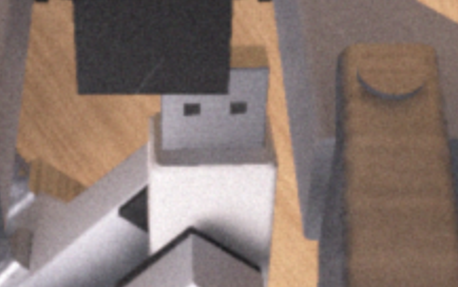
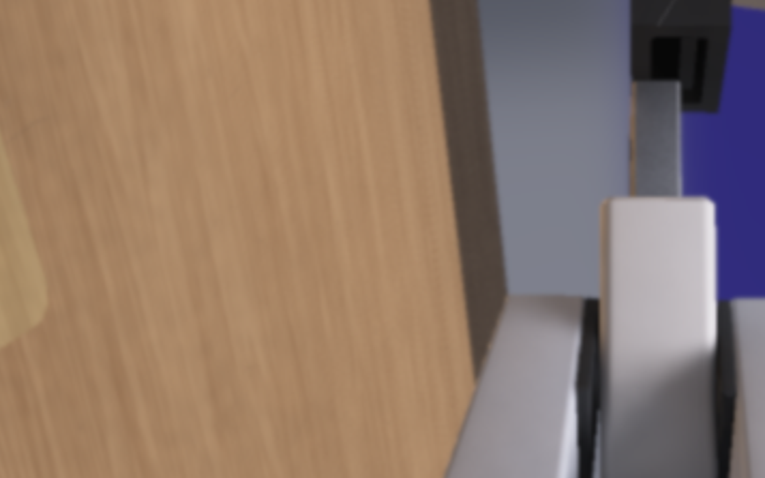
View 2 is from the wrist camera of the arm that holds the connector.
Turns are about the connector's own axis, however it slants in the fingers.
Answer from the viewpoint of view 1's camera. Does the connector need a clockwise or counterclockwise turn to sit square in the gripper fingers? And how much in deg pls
Clockwise, 2°
